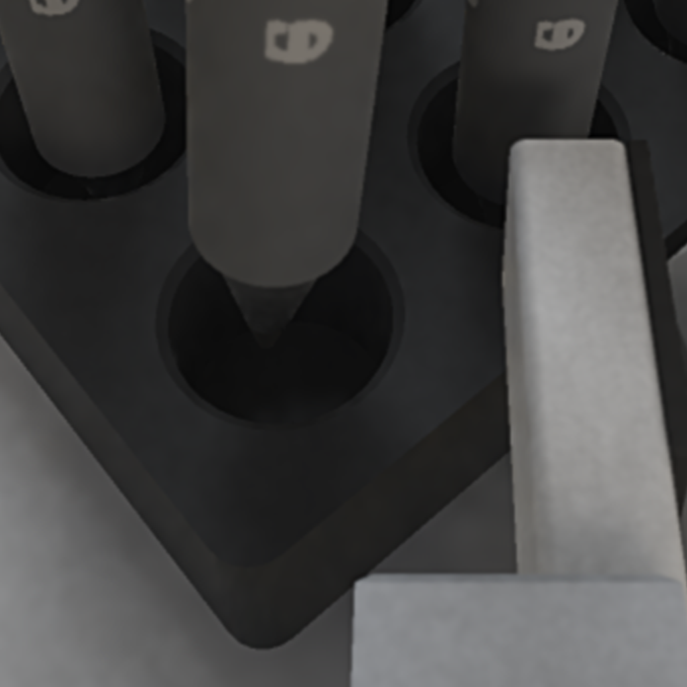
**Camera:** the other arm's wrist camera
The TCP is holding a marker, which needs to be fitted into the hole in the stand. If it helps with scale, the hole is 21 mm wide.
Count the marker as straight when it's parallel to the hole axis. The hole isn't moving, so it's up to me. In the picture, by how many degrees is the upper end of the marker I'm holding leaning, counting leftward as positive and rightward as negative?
-5.3°
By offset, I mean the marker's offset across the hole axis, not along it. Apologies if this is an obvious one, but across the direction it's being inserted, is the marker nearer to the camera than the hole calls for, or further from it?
nearer
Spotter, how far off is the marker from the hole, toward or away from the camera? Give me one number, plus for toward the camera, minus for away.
+3.8 mm
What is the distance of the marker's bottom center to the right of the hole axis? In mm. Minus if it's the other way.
-1.6
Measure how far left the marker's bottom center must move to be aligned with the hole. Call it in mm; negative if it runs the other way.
-1.6
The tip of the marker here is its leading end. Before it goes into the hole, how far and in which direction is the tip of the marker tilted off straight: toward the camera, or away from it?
4.2° toward the camera
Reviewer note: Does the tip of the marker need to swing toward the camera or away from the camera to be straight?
The tip needs to swing 4.2° away from the camera.
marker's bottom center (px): [266, 342]
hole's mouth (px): [281, 312]
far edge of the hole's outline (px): [270, 217]
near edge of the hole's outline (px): [292, 418]
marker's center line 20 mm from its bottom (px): [274, 207]
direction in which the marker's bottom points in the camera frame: [-0.11, 0.68, 0.72]
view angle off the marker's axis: 31.7°
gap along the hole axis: 1.9 mm
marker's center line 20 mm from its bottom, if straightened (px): [252, 225]
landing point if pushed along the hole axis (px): [267, 352]
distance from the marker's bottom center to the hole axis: 4.1 mm
